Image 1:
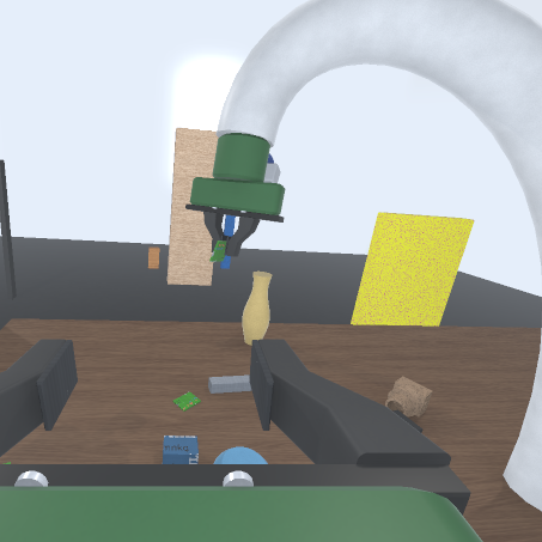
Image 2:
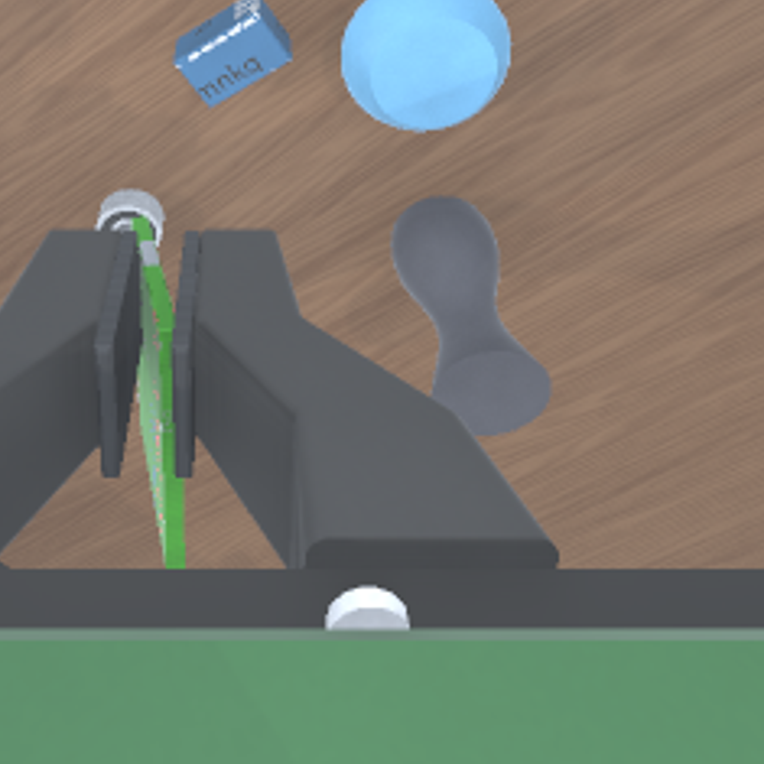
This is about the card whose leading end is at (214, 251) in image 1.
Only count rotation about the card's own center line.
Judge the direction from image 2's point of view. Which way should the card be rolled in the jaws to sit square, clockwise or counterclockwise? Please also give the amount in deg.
14° clockwise
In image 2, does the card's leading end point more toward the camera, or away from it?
away
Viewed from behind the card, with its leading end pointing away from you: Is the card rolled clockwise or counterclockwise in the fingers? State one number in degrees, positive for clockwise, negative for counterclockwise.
-14
